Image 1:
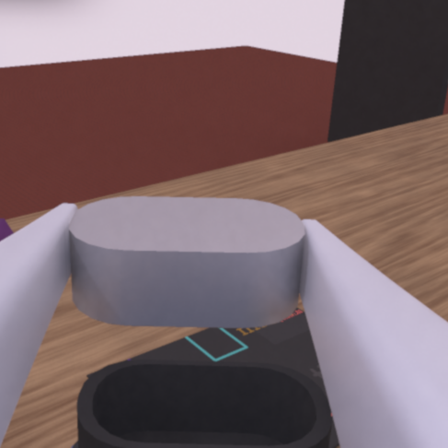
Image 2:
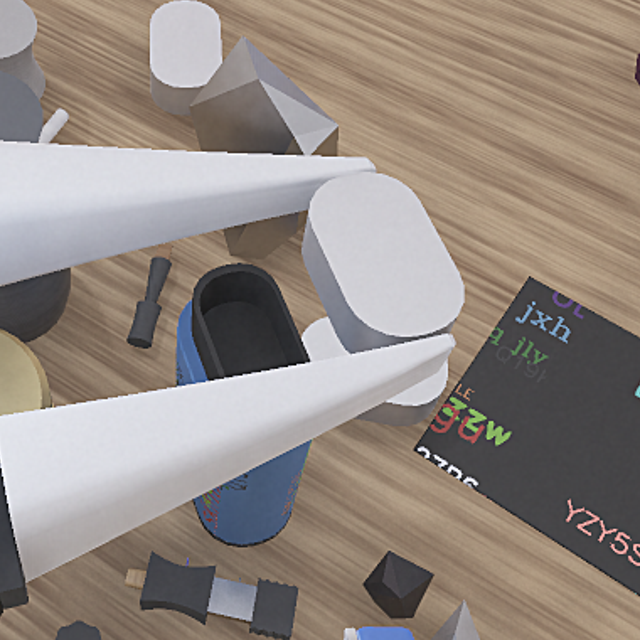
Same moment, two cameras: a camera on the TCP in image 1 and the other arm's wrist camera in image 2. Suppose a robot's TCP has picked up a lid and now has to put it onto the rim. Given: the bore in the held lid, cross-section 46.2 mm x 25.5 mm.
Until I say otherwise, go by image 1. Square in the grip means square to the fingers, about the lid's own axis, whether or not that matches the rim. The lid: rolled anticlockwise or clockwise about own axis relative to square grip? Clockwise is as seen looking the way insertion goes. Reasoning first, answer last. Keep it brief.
Across its bottom, its midline runs from (73, 289) to (296, 294)
Square in the fingers, that would run from (74, 288) to (297, 296)
So it's rolled about 2° anticlockwise
Answer: anticlockwise

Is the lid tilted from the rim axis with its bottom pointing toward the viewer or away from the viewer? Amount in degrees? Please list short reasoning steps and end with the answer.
If it were straight, the lid would be seen about 60° from end-on
It's seen about 61° from end-on
Its top leans 61 - 60 = 1° away from the viewer, so its bottom points toward the viewer
Answer: toward, 1°

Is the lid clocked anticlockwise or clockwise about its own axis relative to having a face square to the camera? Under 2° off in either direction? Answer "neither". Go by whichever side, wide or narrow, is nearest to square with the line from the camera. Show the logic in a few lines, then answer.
Across its bottom, its midline runs from (73, 289) to (296, 294)
Square to the camera, that would run from (73, 288) to (296, 295)
So it's rolled about 1° anticlockwise
Answer: neither

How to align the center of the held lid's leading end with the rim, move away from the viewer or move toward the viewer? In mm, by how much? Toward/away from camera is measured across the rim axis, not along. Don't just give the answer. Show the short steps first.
Image 1: bottom at (184, 292), rim at (203, 401)
Image 2: bottom at (372, 286), rim at (251, 334)
Let g be the gap along the axis, d the offset away from image 1's camera, and s the offset to the right in image 1
s ≈ -4.8 mm
In image 1 it looks 23.0 mm out along the axis: 0.78 g + 0.63 d + 0.02 s = 23.0
In image 2 it looks 29.8 mm across the axis (right is positive): 0.92 d + 0.4 s = 29.8
Solving: g = 1.8 mm, d = 34.5 mm
Answer: toward, 34.5 mm

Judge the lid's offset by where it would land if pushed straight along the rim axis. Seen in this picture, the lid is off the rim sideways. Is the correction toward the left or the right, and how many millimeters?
Toward the right, 4.8 mm

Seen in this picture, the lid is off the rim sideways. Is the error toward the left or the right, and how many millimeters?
Toward the left, 4.8 mm

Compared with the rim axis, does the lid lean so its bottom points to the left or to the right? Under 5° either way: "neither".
neither

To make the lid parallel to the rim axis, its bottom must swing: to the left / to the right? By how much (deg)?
left, 1°
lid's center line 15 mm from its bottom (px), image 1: (186, 230)
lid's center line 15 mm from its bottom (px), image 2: (383, 254)
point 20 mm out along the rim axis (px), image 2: (257, 293)
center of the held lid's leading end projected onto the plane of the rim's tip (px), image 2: (371, 290)
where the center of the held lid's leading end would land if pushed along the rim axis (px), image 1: (184, 298)
